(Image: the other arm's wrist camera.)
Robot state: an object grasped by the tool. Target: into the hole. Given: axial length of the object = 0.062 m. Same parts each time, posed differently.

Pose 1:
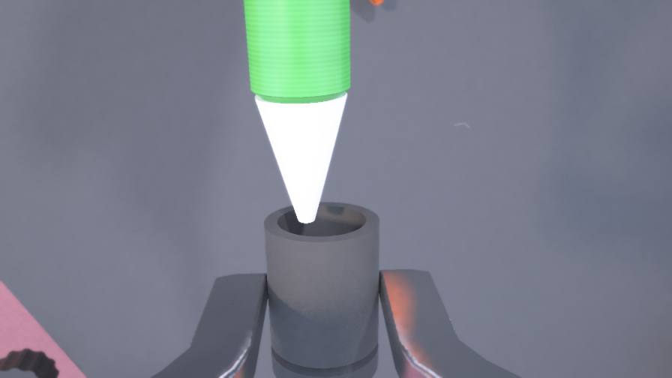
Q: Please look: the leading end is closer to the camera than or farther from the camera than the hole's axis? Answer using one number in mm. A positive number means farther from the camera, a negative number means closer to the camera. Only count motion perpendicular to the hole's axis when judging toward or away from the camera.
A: -0.3
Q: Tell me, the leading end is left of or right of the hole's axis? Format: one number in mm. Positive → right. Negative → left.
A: -2.1
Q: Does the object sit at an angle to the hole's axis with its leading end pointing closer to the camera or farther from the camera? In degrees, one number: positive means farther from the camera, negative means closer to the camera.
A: 5
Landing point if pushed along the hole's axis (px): (306, 221)

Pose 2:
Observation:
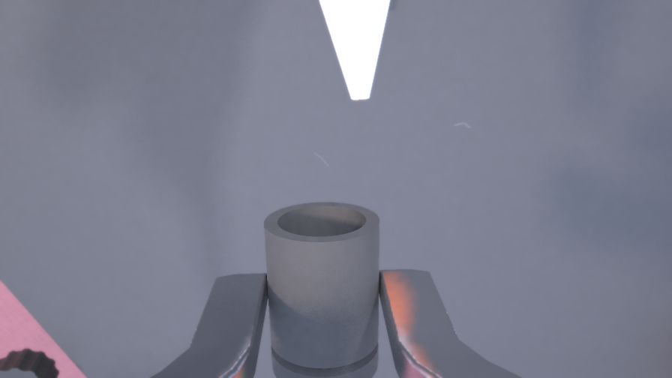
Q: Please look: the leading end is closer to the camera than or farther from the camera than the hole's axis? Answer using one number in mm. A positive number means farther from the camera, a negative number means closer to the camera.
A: 1.7
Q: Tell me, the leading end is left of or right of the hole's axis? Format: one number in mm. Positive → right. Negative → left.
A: 5.4
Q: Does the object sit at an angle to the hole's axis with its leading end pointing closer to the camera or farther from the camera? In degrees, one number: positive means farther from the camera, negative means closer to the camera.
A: -2
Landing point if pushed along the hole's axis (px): (360, 215)

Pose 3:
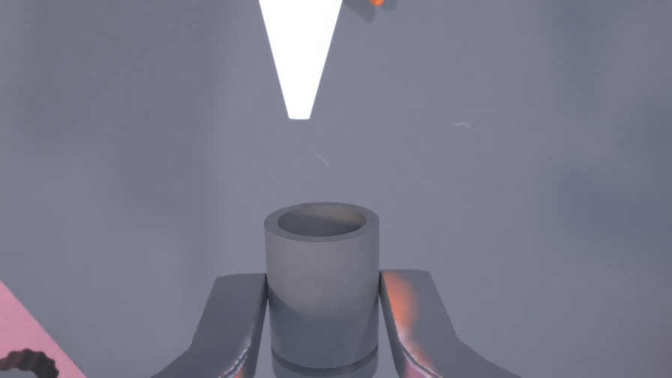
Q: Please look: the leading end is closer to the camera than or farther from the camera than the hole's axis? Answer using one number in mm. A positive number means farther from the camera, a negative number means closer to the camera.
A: -5.7
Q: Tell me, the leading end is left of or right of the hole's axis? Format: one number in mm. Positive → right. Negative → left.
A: -2.5
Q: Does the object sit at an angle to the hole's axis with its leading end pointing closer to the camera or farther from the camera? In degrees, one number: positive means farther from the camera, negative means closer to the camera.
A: -14
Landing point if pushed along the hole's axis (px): (303, 235)

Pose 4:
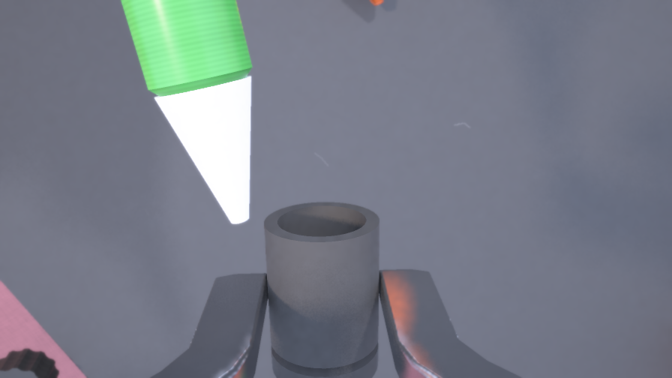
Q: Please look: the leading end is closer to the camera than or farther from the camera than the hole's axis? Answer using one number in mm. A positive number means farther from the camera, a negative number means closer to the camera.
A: -3.7
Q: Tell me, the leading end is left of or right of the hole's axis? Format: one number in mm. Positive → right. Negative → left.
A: -10.8
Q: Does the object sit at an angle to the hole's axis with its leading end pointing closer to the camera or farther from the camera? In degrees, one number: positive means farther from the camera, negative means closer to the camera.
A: -1
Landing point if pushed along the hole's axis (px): (241, 234)

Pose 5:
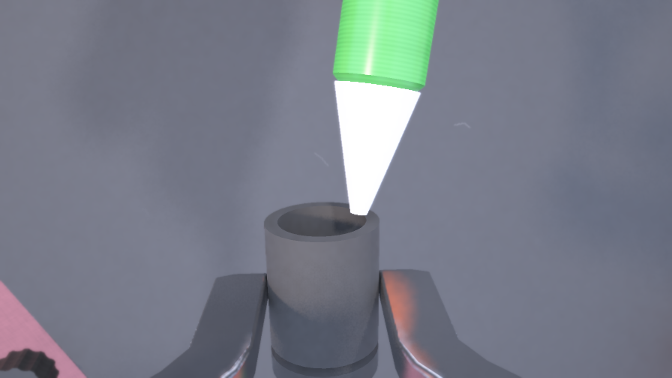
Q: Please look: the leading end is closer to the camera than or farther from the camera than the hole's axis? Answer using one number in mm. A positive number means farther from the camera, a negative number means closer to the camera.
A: 0.1
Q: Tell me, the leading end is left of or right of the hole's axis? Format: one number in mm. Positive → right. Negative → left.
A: 5.1
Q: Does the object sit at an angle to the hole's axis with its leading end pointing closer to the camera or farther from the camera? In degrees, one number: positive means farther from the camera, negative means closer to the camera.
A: -9
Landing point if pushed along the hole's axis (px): (358, 219)

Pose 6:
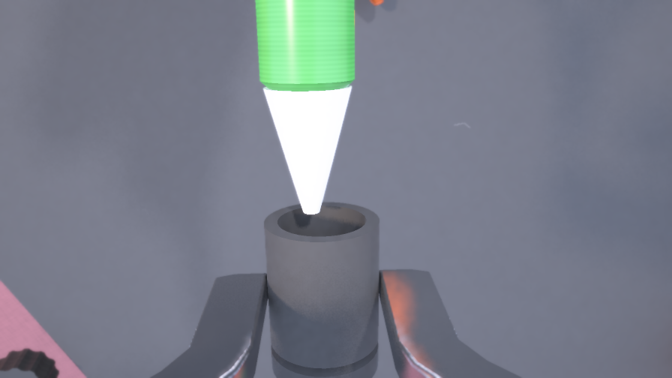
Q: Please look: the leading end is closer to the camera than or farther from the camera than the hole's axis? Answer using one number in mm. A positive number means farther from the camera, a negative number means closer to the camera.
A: 1.3
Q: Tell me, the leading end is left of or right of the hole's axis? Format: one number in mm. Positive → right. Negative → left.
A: -1.4
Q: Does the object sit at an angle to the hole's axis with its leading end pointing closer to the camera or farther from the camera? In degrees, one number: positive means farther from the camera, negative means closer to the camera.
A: 0
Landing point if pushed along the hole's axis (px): (311, 217)

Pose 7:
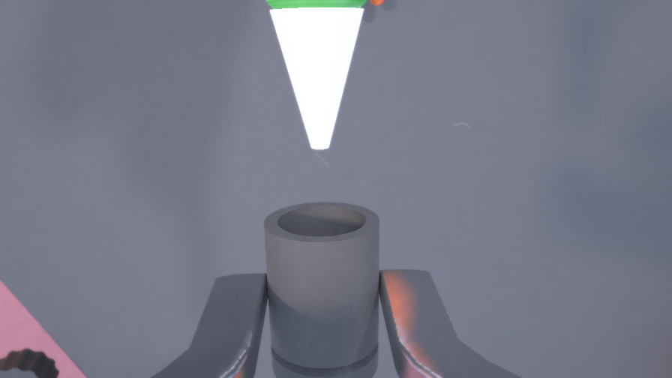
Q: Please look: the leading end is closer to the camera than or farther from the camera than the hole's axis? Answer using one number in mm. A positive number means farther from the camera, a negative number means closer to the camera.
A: 0.0
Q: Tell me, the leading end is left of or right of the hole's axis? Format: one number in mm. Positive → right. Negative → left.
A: 0.0
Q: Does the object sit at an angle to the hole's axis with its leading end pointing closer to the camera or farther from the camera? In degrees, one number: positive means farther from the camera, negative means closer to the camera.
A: 0
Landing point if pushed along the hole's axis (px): (321, 219)

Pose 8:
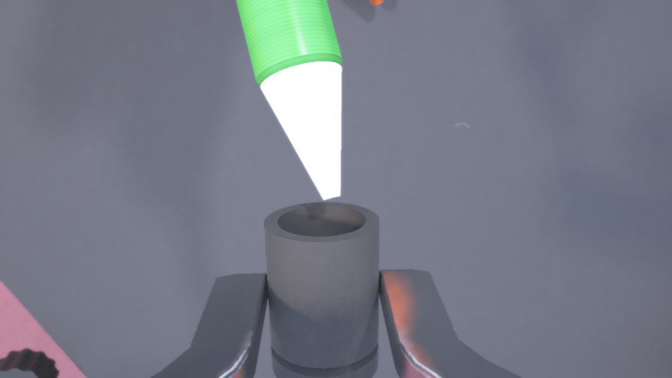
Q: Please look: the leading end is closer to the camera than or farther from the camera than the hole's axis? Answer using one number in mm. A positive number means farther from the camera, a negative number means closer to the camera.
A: -0.2
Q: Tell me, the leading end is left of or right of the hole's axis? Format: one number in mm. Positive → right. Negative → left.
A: 1.5
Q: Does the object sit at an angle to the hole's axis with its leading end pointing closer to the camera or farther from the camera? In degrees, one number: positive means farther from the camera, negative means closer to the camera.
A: -22
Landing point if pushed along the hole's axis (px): (332, 220)
